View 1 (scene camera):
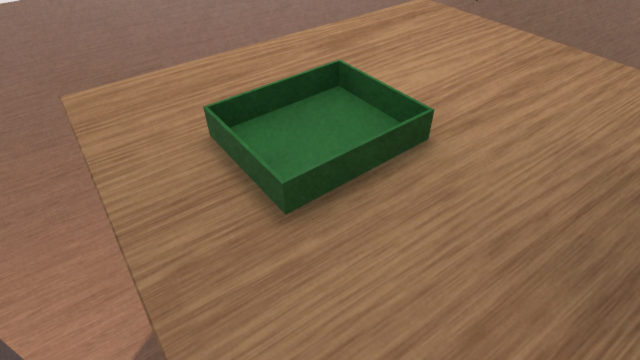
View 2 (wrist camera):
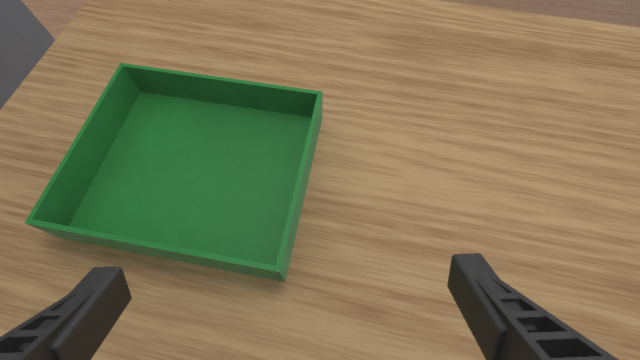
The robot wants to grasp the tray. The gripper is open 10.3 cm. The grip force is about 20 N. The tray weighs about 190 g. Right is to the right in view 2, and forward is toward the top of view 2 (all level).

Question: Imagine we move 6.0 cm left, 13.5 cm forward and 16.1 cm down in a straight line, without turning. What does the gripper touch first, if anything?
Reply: The tray
